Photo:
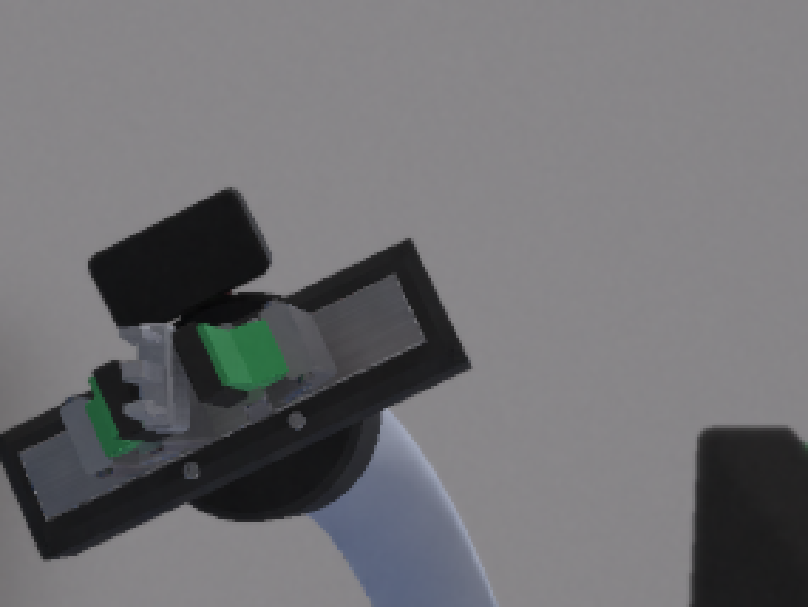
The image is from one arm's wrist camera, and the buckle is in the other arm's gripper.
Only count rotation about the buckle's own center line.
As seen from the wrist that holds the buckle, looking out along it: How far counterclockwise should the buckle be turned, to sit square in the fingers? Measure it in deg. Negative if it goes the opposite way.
-21
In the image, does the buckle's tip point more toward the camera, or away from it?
Toward
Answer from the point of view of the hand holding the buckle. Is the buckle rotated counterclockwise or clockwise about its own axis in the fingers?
Counterclockwise
